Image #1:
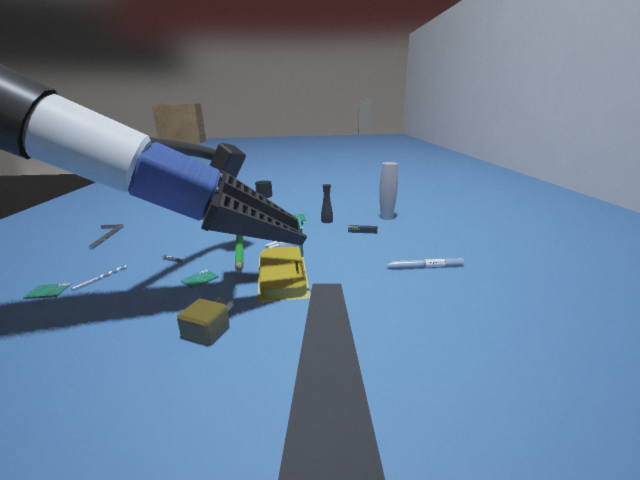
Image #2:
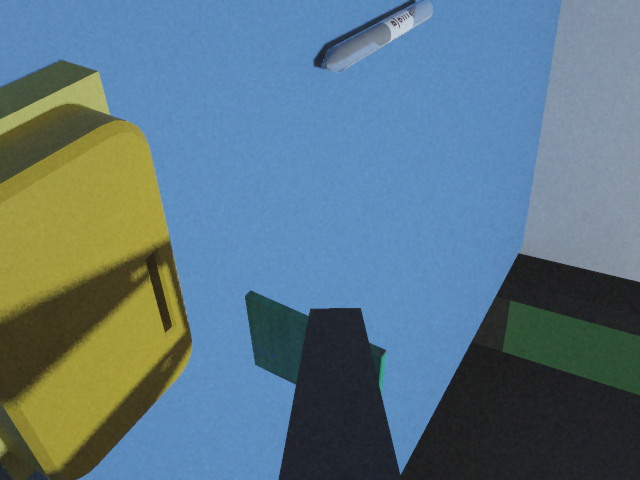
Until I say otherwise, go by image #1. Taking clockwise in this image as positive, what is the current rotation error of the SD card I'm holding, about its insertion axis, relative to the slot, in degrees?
-2°
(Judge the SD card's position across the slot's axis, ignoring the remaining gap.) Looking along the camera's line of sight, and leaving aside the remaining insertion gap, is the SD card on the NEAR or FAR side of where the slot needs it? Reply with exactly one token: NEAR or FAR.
NEAR
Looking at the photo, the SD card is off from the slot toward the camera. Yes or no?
Yes
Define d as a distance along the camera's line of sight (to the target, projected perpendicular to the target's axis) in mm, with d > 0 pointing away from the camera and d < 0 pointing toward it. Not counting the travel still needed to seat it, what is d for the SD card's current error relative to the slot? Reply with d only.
-3.0
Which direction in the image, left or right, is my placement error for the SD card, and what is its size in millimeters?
Right, 4.6 mm
